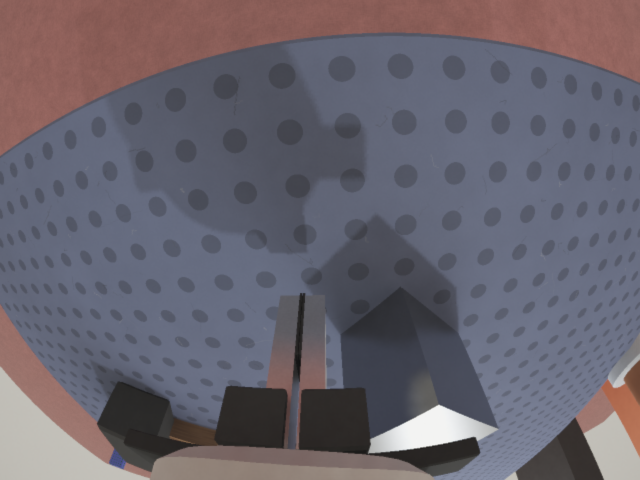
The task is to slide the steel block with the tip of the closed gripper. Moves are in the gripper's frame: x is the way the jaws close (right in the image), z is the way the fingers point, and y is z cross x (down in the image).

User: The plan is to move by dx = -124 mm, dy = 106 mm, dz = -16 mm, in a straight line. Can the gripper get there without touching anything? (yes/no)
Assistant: yes

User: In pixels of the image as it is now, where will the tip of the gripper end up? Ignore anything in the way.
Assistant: (147, 417)

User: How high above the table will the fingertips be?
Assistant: 42 mm

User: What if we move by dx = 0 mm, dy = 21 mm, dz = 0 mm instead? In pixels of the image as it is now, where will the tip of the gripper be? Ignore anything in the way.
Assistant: (307, 340)

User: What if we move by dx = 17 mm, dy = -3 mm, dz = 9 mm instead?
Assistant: (344, 288)
